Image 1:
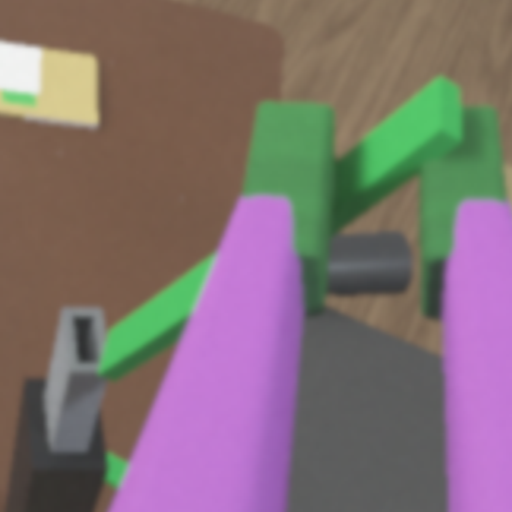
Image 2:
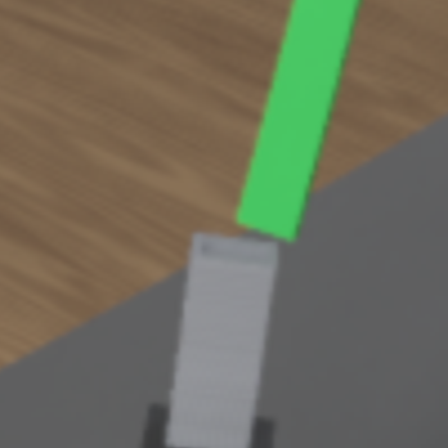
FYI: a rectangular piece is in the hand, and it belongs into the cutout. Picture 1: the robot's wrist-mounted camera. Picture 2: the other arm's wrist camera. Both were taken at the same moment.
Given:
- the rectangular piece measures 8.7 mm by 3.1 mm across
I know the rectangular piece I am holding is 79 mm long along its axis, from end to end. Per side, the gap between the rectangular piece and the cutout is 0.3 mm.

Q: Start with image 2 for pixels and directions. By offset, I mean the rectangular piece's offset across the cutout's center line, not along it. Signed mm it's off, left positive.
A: -4 mm
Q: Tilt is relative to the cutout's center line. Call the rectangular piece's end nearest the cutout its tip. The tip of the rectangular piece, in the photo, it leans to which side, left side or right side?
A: left
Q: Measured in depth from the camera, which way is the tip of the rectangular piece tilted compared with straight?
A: Toward the camera
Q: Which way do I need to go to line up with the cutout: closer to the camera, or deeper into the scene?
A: Closer to the camera.
